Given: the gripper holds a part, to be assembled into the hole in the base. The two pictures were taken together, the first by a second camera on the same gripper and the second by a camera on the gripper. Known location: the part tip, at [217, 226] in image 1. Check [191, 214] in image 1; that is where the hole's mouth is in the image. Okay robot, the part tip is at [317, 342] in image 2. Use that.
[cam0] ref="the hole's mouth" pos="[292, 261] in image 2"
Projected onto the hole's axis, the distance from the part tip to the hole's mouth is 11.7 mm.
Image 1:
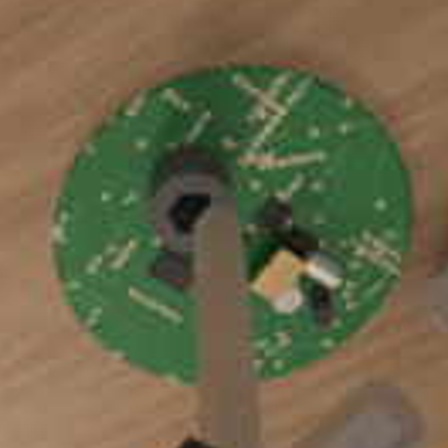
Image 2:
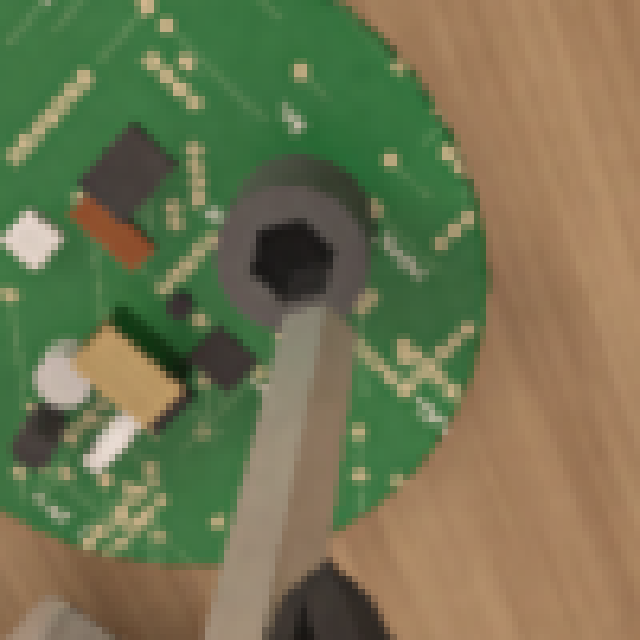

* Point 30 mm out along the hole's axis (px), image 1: [200, 306]
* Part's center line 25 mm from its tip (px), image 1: [222, 305]
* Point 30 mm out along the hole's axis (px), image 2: [258, 367]
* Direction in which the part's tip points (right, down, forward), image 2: [-0.04, -0.49, 0.87]
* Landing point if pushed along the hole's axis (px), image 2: [327, 303]
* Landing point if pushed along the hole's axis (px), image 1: [213, 192]
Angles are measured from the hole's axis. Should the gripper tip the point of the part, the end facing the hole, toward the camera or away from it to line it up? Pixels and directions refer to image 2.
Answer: Toward the camera
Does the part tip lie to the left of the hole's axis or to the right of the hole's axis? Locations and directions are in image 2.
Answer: Right
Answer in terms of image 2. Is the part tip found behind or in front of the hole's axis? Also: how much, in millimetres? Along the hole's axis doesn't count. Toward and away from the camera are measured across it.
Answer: Behind, 3 mm
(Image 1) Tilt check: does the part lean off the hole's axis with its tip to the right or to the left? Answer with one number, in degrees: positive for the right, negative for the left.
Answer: 2
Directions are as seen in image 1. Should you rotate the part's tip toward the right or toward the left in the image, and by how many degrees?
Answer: Toward the left, 2°
